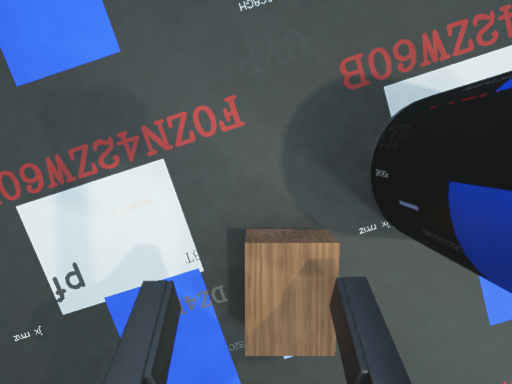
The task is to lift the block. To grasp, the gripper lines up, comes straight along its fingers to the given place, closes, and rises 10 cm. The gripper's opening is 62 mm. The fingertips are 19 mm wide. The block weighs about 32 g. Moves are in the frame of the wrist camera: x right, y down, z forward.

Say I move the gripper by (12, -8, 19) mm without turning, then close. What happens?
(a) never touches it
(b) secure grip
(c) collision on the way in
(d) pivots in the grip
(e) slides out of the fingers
b

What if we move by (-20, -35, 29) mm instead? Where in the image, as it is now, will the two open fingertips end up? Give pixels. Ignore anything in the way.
(153, 205) and (277, 203)
